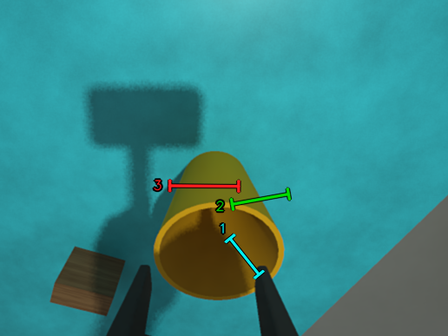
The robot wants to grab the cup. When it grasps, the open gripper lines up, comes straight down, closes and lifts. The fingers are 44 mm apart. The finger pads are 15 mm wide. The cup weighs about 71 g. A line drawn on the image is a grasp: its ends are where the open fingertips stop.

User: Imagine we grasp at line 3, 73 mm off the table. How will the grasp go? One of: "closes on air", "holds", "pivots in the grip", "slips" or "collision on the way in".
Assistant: collision on the way in
